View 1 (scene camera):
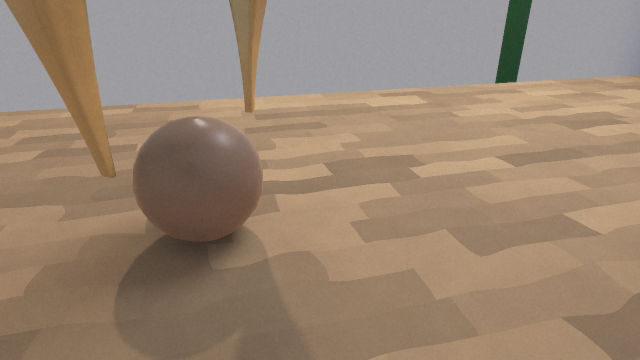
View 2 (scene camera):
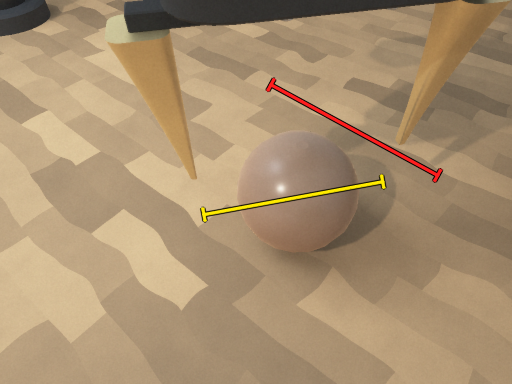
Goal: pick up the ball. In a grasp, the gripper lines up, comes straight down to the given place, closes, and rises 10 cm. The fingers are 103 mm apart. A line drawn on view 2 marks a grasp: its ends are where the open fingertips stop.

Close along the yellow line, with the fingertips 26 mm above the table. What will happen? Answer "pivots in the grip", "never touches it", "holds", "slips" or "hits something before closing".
holds
